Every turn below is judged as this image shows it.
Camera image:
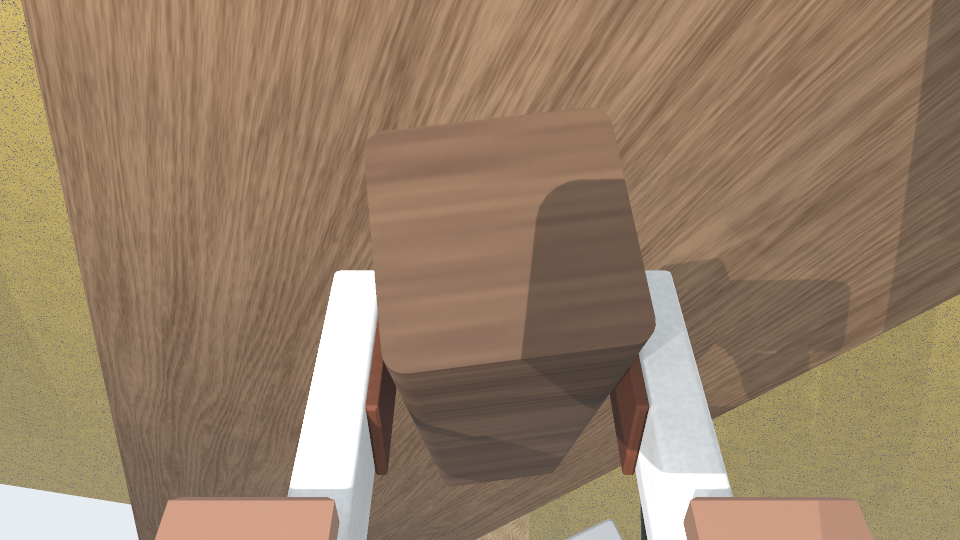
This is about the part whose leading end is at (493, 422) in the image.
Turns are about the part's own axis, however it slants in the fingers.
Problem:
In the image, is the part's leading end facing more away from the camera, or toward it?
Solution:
Away

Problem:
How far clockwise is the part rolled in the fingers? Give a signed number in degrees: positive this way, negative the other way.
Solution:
-7
